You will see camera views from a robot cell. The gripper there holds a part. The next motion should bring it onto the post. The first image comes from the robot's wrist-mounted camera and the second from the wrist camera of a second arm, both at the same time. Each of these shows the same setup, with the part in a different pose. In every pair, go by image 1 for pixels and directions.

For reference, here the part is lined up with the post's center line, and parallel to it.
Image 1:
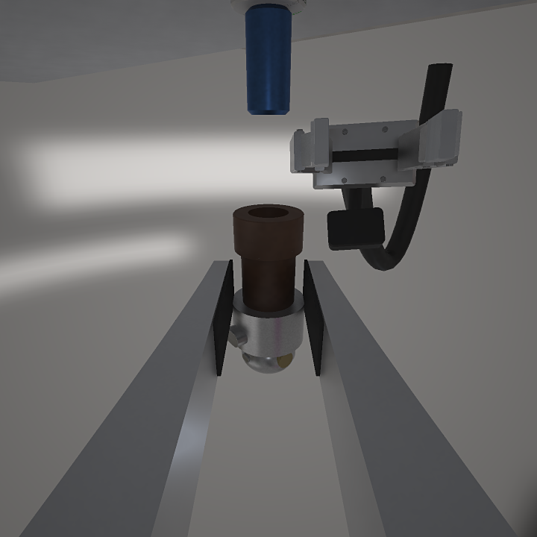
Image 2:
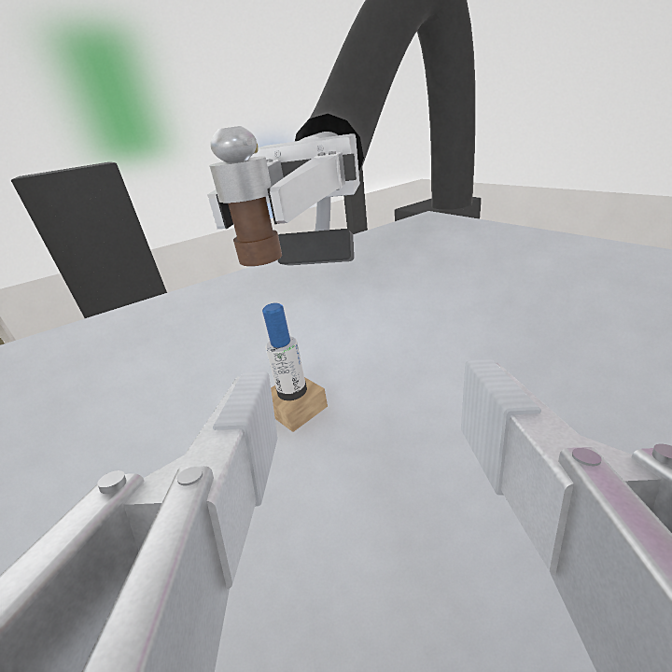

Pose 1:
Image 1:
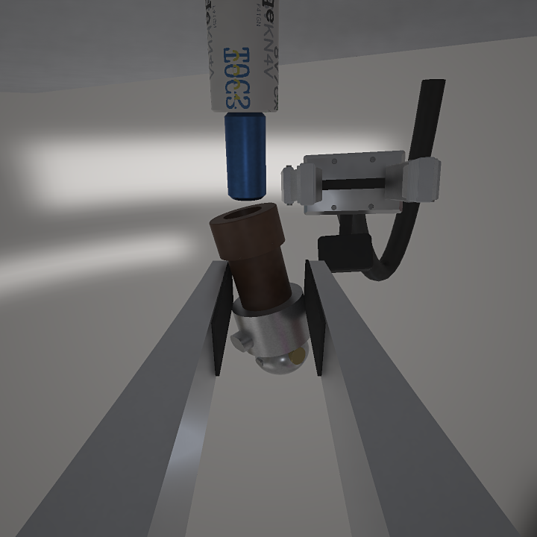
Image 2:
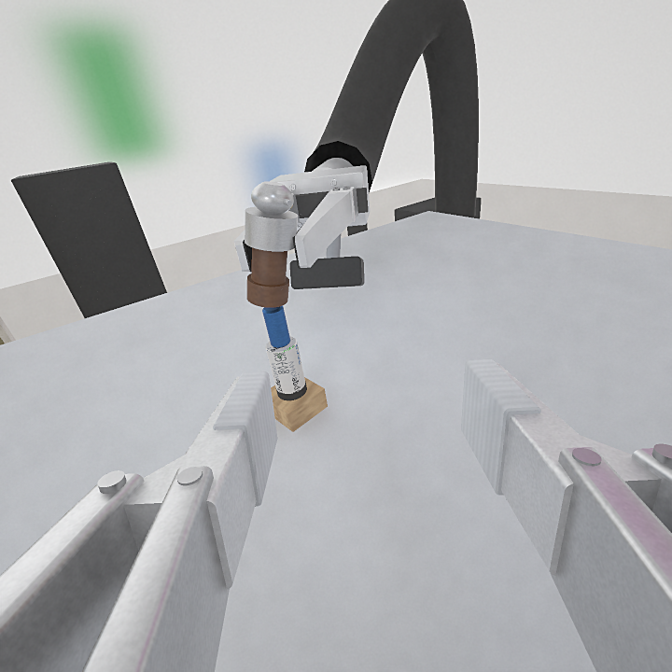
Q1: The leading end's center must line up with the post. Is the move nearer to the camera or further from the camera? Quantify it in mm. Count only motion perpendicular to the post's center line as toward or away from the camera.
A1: Nearer, 0.3 mm
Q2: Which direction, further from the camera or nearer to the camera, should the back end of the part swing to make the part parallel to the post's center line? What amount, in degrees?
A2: Further, 5 deg
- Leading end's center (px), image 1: (242, 212)
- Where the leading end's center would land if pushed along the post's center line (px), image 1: (242, 197)

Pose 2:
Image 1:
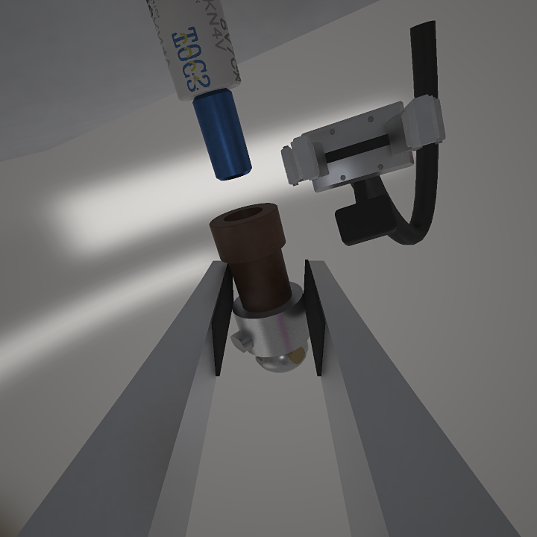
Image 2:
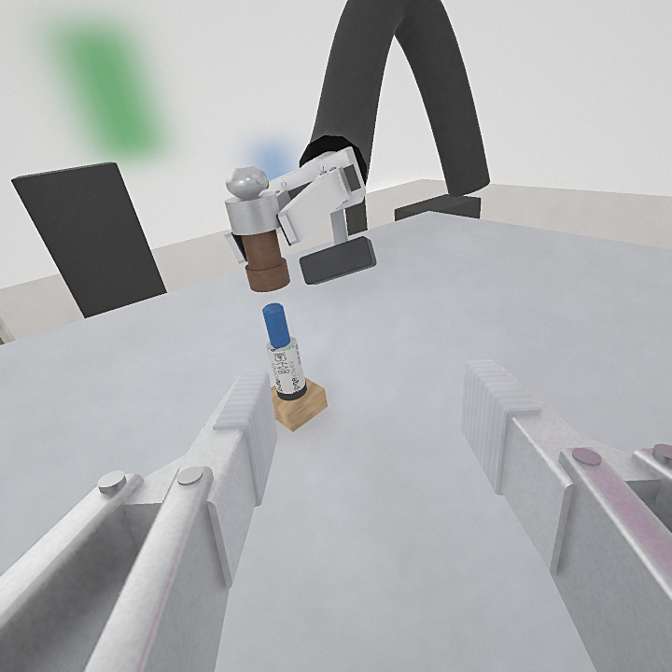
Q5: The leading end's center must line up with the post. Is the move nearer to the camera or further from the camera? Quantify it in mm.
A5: Further, 5.8 mm
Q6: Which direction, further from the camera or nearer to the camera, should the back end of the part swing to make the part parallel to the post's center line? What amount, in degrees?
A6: Further, 1 deg
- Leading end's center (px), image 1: (243, 214)
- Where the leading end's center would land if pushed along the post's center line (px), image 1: (232, 179)

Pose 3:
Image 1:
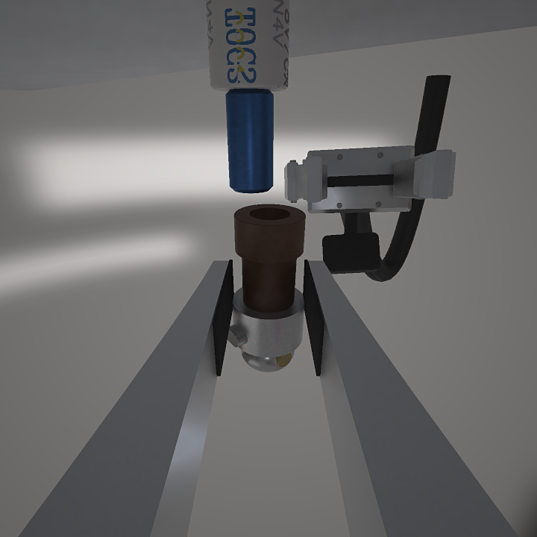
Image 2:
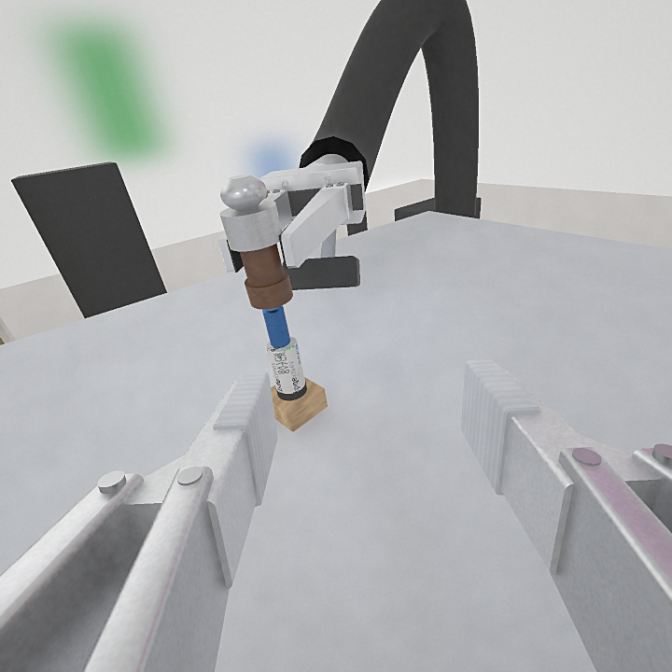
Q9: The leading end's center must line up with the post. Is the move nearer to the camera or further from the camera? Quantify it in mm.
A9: Nearer, 10.7 mm
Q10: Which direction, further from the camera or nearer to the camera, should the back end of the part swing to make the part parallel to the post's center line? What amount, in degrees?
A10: Nearer, 2 deg
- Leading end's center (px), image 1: (269, 213)
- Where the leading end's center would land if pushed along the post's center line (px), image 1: (269, 183)
